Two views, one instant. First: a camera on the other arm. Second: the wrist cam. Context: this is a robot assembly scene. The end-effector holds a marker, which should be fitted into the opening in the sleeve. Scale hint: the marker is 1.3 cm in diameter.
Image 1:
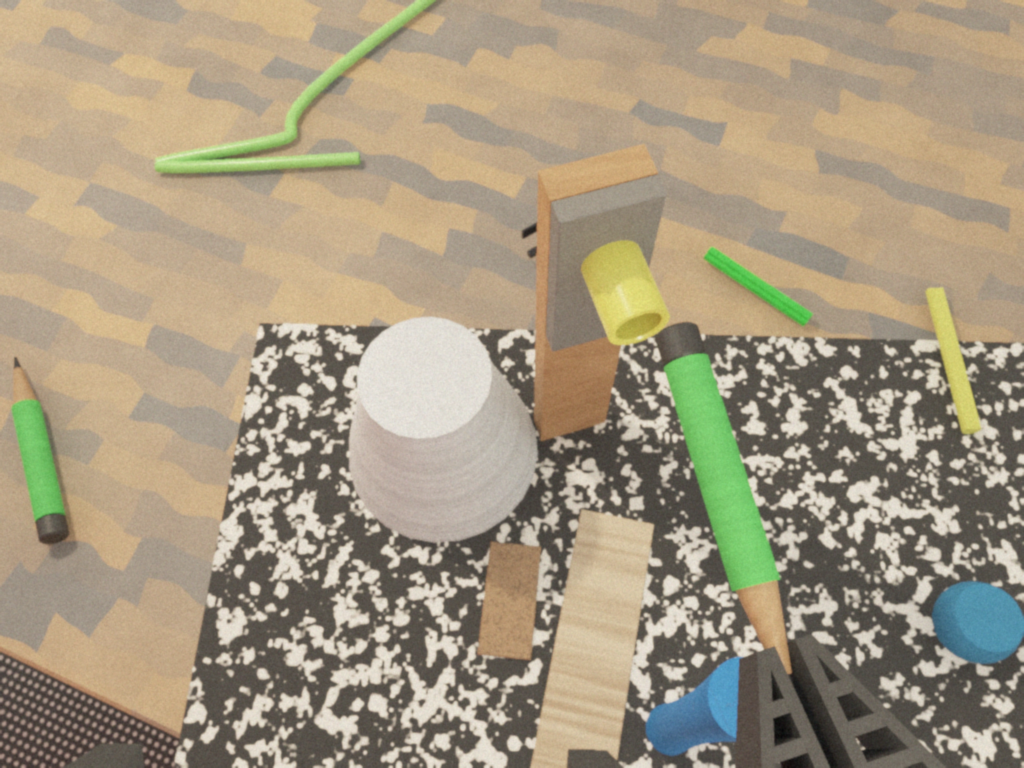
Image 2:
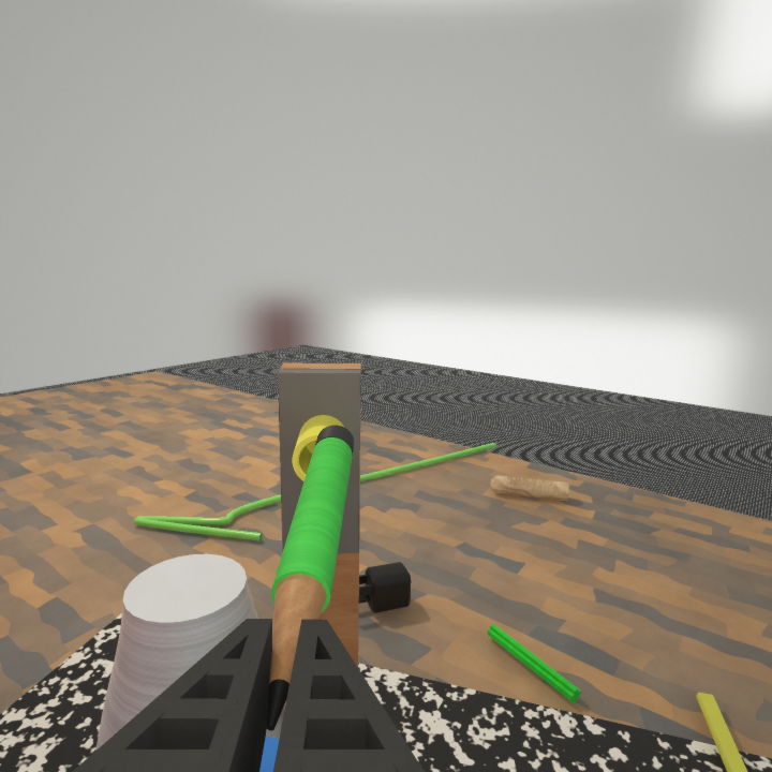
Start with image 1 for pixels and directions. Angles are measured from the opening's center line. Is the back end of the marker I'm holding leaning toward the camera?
No.
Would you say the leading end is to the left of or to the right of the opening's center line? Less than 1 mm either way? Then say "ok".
Right
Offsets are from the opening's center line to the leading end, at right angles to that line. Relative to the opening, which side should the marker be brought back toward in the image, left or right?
Left
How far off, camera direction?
8.5 mm too close to the camera.
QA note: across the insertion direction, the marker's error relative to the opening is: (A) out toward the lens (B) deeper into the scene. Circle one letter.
A
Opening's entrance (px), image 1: (639, 327)
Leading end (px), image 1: (675, 329)
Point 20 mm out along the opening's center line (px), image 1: (662, 383)
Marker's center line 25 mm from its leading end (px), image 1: (700, 409)
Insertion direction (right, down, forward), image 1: [-0.29, -0.86, 0.42]
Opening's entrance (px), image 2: (319, 461)
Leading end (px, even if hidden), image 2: (335, 440)
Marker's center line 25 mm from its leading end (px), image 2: (327, 477)
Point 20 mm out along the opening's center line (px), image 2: (315, 483)
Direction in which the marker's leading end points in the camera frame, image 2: [0.02, -0.35, 0.93]
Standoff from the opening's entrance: 9.4 mm
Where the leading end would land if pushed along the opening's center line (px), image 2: (336, 432)
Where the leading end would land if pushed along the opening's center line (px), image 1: (663, 303)
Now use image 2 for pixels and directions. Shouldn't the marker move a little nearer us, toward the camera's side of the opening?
No
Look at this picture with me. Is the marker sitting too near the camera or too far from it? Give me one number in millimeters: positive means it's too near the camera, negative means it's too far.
+11.9 mm
